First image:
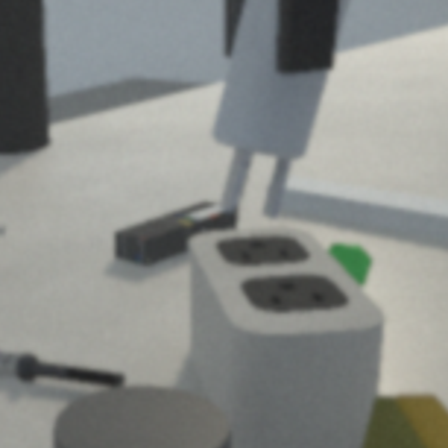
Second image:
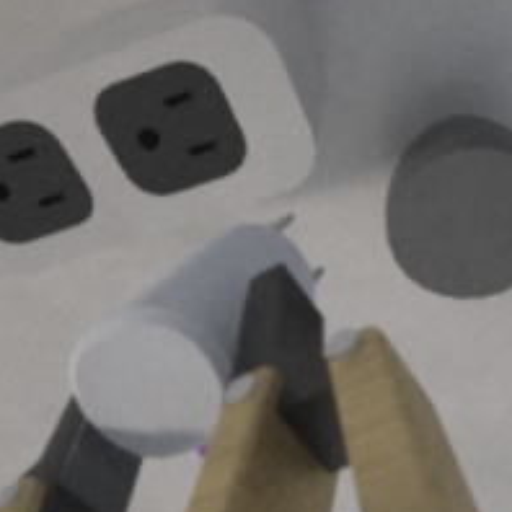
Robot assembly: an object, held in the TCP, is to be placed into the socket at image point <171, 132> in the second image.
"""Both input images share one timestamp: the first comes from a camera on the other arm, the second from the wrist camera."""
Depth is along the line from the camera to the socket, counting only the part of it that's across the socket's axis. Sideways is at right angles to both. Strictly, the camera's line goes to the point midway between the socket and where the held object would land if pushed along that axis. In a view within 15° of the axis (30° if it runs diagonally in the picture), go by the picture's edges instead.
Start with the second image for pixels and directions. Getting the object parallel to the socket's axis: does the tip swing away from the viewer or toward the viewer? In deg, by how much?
toward, 8°
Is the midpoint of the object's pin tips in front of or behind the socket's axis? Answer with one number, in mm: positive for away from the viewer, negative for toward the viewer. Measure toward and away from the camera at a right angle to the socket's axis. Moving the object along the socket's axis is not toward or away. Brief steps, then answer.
The second image: tip at (276, 257), socket at (171, 132)
The first image: tip at (239, 210), socket at (292, 292)
Let g be the gap along the axis, d the offset away from the second image's camera, and s the offset to the right in the second image
s ≈ 30.1 mm
In the second image it looks 13.0 mm out along the axis: 0.45 g + 0.88 d - 0.14 s = 13.0
In the first image it looks 22.7 mm out along the axis: 0.93 g + 0.16 d - 0.32 s = 22.7
Solving: g = 34.4 mm, d = 2.0 mm
Final answer: 2.0
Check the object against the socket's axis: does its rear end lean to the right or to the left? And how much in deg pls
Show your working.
Tip at (276, 257)
50 mm back along its center line: (181, 356)
If it were straight, that would be at (247, 415)
The difference has a component of 81.1 px to the left
At about 6.18 px/mm, that's 81.1 / 6.18 = 13.1 mm
Its rear end leans asin(13.1 / 50) = 15° that way, so its tip points to the right
Final answer: left, 15°
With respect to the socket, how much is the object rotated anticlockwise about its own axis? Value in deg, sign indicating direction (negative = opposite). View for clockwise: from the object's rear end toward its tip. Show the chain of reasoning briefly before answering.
Across its tip, its midline runs from (259, 228) to (293, 286)
Matched to the socket, that would run from (265, 226) to (288, 287)
So it's rolled about 10° anticlockwise
Final answer: 10
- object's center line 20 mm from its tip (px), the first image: (259, 139)
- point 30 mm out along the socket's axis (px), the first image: (296, 199)
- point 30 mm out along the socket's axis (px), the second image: (143, 192)
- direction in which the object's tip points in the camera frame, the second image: [0.20, -0.43, 0.88]
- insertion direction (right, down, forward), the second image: [0.00, -0.63, 0.78]
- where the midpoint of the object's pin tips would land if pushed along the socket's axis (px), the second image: (290, 182)
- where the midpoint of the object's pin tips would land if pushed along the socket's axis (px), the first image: (238, 323)
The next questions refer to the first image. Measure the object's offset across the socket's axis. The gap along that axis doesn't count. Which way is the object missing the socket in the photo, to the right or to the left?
It's missing it to the left.
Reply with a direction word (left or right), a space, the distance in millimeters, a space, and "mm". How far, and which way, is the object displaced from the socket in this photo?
left 15.6 mm
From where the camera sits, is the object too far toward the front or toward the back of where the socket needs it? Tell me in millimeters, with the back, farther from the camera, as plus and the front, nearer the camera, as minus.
-25.8 mm
